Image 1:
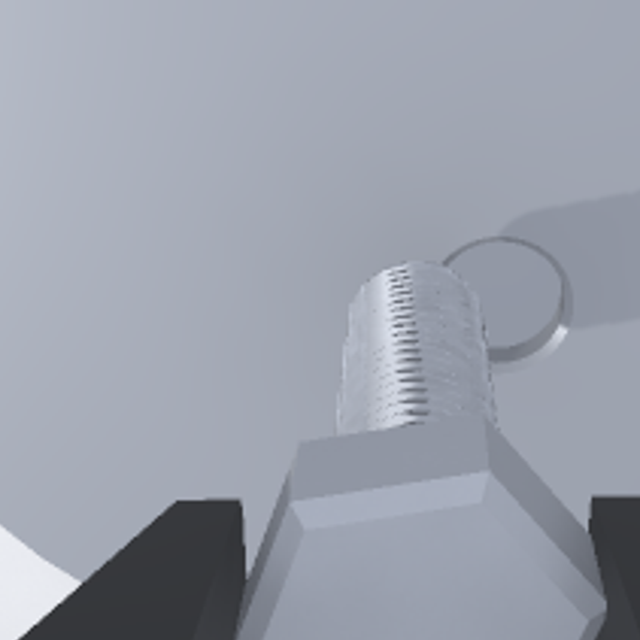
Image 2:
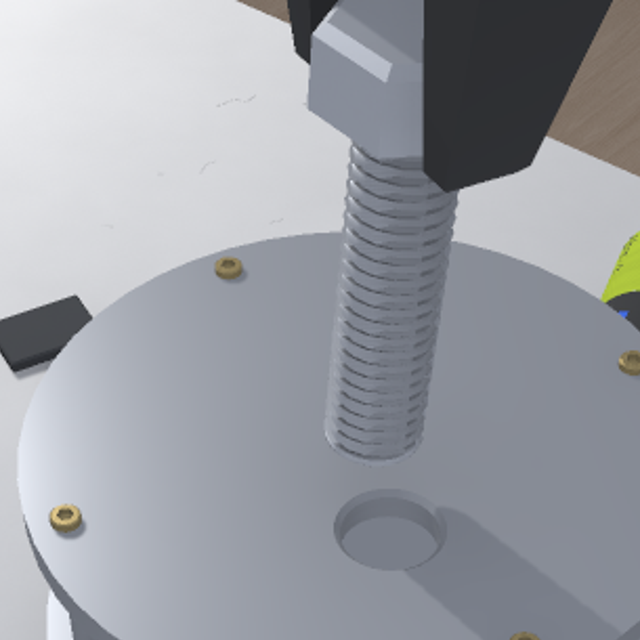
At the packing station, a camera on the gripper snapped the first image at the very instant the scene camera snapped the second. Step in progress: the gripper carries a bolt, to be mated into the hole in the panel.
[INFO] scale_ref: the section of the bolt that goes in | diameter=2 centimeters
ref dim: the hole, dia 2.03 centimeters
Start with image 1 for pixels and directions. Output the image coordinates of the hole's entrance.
(499, 306)

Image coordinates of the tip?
(416, 324)

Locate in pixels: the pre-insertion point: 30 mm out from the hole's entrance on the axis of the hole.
(510, 393)

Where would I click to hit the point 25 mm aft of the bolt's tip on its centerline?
(416, 388)

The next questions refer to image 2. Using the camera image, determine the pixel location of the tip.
(372, 436)

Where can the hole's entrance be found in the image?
(390, 528)

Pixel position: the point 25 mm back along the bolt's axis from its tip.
(384, 335)

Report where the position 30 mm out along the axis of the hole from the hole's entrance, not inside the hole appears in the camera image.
(396, 417)

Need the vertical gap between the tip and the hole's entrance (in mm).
14

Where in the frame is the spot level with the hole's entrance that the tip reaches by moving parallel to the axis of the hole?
(370, 484)

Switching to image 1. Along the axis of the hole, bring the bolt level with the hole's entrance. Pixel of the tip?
(416, 288)

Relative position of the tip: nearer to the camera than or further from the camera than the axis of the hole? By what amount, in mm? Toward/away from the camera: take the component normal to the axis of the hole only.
4 mm nearer

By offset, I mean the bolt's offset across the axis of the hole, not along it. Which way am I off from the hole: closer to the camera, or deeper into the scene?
Closer to the camera.

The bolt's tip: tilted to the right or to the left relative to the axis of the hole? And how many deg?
0 degrees

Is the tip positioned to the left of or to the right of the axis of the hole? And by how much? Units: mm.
12 mm left

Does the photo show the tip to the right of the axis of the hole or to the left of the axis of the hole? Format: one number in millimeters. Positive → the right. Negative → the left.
-12

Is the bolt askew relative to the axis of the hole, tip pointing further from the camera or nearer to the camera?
further

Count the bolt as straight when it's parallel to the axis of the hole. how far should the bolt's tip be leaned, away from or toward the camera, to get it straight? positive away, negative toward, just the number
-4°
